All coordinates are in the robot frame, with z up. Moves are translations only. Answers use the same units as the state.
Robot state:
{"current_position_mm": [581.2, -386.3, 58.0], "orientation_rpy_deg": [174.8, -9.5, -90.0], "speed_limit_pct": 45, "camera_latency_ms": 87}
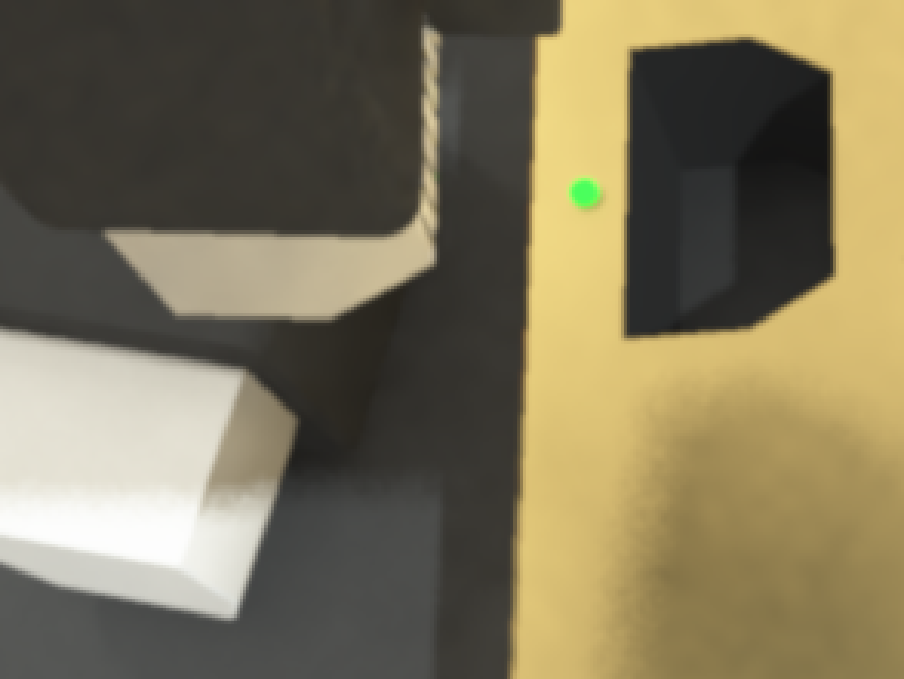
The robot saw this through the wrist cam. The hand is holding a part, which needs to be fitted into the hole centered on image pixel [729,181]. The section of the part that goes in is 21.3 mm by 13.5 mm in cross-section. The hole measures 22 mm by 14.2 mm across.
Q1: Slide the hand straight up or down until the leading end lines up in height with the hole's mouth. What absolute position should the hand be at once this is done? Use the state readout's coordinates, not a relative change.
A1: [581.2, -386.3, 37.0]

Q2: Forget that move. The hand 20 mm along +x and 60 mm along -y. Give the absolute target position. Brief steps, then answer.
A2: Now at [581.2, -386.3, 58.0]
Move by [20.0, -60.0, 0.0]
x: 581.2 + 20.0 = 601.2
y: -386.3 - 60.0 = -446.3
z: 58.0 + 0.0 = 58.0
Answer: [601.2, -446.3, 58.0]
